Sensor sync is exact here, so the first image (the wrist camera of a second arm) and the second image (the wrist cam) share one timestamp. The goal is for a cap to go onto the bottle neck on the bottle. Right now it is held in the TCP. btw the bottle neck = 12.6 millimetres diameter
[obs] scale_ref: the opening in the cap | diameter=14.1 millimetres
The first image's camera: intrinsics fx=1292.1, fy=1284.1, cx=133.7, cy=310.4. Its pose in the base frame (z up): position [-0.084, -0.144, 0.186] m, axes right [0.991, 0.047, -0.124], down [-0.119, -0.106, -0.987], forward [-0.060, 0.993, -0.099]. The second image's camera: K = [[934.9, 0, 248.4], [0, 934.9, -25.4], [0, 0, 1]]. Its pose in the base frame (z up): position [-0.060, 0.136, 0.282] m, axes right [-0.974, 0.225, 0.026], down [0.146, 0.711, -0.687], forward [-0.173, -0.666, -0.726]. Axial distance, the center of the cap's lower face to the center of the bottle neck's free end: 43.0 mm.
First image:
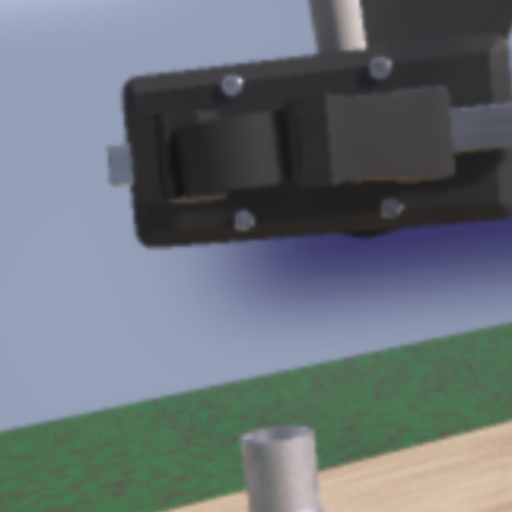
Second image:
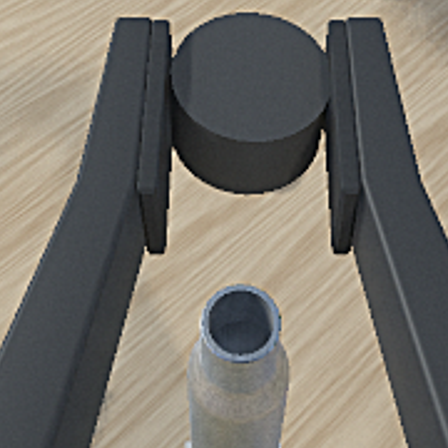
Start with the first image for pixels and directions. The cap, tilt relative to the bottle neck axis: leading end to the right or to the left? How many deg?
right, 2 degrees
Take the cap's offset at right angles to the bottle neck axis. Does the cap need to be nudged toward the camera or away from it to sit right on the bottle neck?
Away from it
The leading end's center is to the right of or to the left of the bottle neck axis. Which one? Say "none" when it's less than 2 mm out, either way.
none
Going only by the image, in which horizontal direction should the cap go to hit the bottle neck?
Rightward
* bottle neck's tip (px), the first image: (276, 433)
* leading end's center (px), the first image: (242, 189)
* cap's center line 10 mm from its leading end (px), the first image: (232, 129)
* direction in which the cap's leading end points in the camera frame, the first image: [0.16, 0.98, 0.09]
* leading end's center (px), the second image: (245, 129)
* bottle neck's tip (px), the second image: (240, 321)
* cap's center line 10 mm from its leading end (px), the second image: (251, 81)
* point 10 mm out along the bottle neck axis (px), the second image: (242, 293)
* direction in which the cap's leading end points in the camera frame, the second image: [-0.07, 0.69, 0.72]
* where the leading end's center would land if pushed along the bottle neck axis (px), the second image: (239, 281)
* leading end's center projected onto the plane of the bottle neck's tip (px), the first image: (271, 442)
